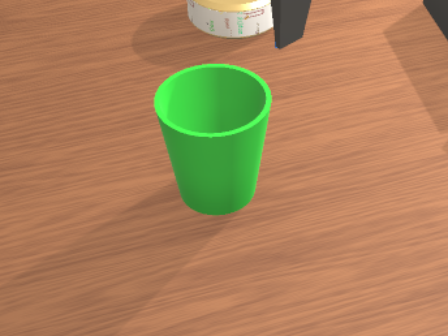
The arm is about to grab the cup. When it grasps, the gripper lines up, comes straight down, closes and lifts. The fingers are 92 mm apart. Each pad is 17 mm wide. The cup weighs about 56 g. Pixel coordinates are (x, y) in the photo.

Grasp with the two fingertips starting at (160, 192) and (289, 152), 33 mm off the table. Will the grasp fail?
No
